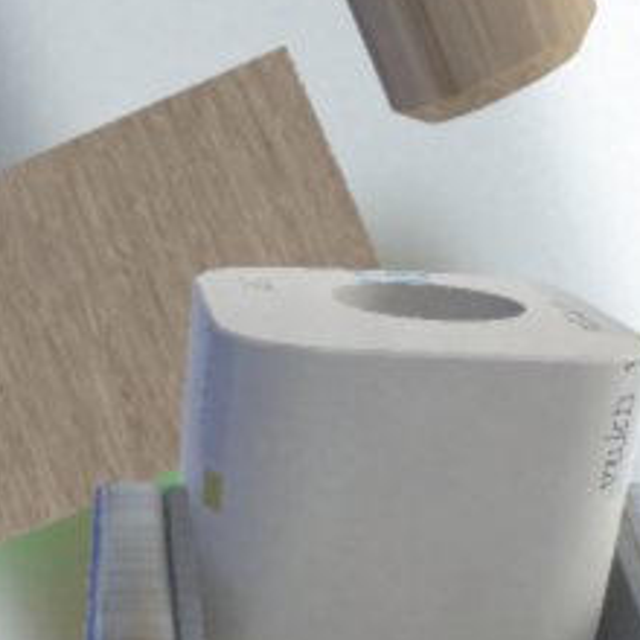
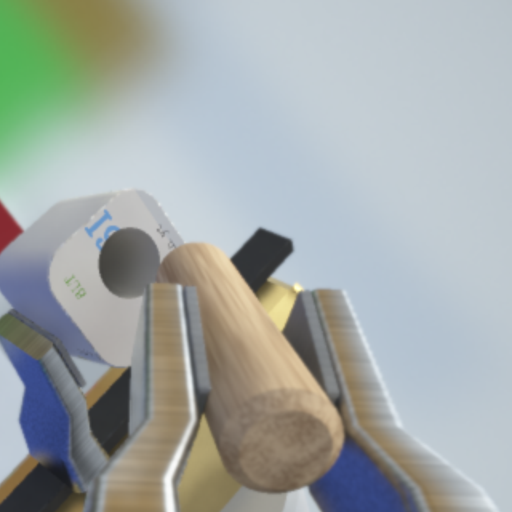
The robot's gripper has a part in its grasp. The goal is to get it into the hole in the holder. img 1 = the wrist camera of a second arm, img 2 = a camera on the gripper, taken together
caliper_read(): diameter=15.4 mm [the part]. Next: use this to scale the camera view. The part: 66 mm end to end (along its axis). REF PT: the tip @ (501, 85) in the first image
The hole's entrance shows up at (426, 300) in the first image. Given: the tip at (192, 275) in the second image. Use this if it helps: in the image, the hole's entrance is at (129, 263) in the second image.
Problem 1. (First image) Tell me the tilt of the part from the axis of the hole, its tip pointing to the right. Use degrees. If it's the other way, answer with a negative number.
29
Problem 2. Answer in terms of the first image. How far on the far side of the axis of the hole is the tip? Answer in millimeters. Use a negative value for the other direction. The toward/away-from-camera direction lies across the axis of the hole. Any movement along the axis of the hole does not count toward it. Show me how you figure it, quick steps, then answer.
The first image: tip at (501, 85), hole at (426, 300)
The second image: tip at (192, 275), hole at (129, 263)
Let g be the gap along the axis, d the offset away from the first image's camera, and s the offset to the right in the first image
s ≈ 3.2 mm
In the first image it looks 15.9 mm out along the axis: 0.98 g + 0.18 d = 15.9
In the second image it looks 2.4 mm across the axis (down is positive): -0.9 d - 0.43 s = 2.4
Solving: g = 17.0 mm, d = -4.2 mm
Answer: -4.2
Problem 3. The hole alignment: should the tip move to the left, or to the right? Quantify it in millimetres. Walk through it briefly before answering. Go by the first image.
Tip at (501, 85), hole at (426, 300)
Gap along the axis ≈ 16.9 mm
Pushed straight in, it lands at (465, 313)
Its miss has a component of 40.8 px to the right
Scale that way ≈ 12.87 px/mm
Offset = 40.8 / 12.87 = 3.2 mm
Answer: left, 3.2 mm
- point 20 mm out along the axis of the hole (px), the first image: (464, 37)
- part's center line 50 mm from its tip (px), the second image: (253, 390)
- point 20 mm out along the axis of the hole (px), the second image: (182, 263)
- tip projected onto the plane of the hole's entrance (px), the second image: (147, 274)
